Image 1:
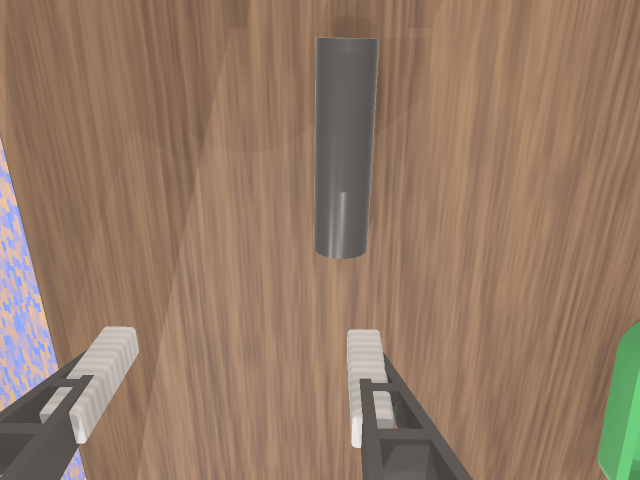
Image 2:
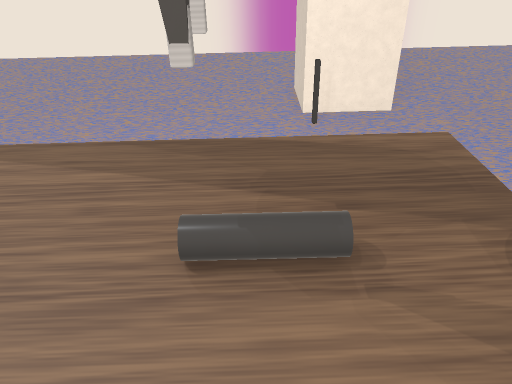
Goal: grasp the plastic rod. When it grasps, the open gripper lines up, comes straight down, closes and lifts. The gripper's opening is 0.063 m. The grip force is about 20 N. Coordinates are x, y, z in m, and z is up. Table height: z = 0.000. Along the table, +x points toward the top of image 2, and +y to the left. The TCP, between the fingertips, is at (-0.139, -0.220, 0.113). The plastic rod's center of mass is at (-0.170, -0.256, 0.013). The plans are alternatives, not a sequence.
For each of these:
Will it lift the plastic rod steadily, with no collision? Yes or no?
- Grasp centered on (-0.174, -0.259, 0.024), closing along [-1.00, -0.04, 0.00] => No
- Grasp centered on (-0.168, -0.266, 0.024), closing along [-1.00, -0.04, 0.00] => No
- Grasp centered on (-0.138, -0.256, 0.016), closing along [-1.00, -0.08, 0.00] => No
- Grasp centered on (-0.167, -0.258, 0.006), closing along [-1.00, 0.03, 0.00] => Yes
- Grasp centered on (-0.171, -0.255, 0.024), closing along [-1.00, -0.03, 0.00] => No
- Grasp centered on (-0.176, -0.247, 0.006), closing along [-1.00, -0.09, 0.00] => Yes
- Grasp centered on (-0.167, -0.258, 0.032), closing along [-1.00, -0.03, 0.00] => No
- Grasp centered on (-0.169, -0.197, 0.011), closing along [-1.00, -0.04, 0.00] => No
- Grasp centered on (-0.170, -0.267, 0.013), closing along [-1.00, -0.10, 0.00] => Yes
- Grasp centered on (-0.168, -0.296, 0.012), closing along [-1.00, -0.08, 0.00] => Yes
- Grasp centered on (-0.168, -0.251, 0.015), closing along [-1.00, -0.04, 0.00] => Yes
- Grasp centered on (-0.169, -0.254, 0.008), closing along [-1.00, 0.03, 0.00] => Yes
